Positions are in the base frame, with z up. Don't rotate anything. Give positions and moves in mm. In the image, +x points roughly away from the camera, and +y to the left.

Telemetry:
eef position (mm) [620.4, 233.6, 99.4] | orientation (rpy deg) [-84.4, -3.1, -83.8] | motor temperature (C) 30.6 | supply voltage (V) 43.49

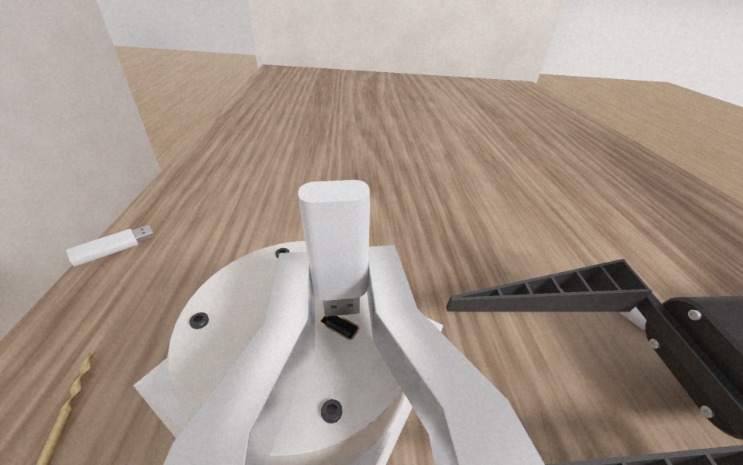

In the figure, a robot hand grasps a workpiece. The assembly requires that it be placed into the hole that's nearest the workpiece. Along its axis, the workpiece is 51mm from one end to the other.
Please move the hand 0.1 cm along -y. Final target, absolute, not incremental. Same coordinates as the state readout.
[620.4, 232.6, 99.4]
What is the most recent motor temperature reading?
30.6 C
